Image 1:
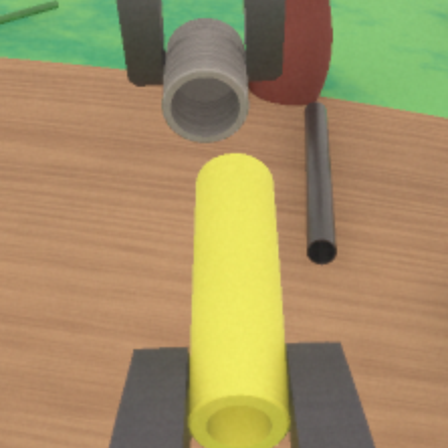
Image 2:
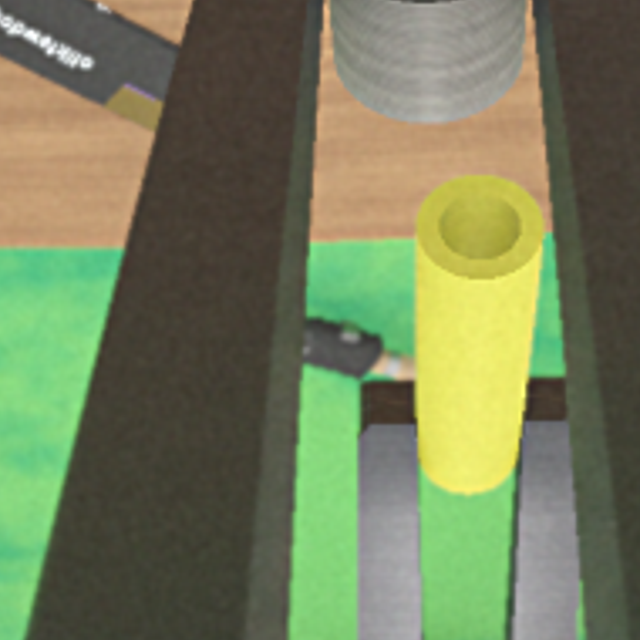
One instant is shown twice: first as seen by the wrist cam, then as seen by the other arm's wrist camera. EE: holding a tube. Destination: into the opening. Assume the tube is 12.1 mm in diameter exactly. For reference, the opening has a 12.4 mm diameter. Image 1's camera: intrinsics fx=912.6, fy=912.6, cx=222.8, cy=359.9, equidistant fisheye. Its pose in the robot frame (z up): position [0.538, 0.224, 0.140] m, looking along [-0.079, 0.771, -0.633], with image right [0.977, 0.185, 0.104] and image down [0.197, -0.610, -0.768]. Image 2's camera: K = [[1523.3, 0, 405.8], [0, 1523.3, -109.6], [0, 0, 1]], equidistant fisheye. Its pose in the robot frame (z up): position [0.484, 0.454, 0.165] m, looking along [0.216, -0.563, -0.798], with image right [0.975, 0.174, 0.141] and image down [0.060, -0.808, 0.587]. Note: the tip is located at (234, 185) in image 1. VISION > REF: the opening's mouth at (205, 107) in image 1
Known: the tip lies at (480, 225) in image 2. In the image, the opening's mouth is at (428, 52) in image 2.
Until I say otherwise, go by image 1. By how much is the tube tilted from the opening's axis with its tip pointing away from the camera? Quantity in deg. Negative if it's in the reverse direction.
-1
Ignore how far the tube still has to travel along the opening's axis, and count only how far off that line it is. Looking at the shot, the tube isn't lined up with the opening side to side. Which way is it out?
Right
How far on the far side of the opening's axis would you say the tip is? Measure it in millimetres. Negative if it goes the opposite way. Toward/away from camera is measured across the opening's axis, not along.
-0.1
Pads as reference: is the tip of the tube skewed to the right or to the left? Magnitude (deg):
right, 1°
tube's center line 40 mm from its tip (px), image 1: (238, 373)
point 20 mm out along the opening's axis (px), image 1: (205, 168)
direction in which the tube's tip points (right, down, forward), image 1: [0.00, -0.72, 0.69]
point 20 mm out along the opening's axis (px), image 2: (430, 195)
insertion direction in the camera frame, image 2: [-0.02, -0.74, -0.68]
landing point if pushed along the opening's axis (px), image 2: (484, 51)
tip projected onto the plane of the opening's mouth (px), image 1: (231, 106)
